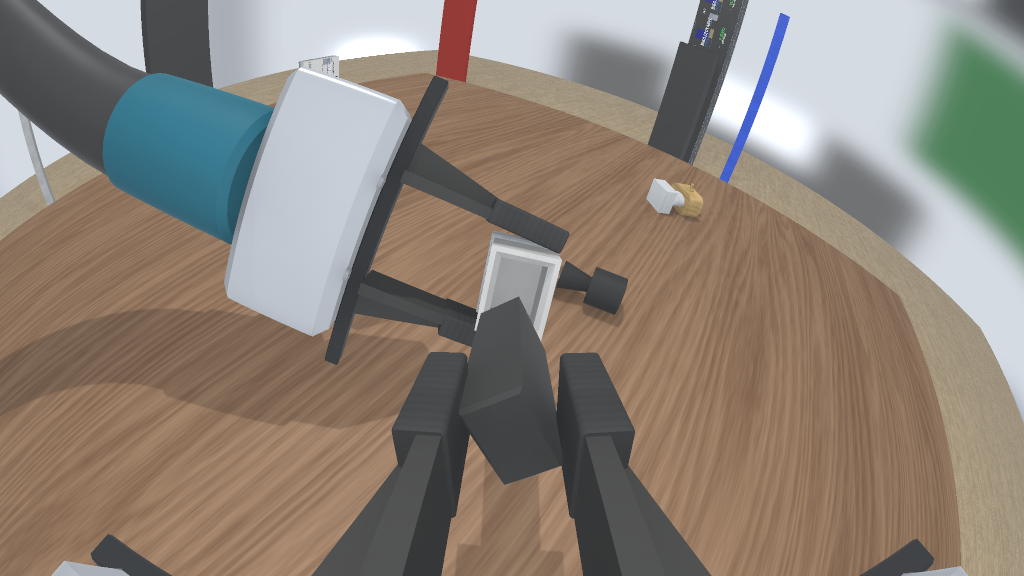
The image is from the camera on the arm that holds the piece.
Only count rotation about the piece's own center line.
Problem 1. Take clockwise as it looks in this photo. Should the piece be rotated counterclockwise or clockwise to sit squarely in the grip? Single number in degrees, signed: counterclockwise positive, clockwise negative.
-25
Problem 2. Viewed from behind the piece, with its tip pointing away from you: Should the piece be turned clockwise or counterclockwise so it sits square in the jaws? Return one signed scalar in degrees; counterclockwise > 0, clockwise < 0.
-25
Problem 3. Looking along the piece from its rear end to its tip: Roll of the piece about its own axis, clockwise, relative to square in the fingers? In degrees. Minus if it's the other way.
-25
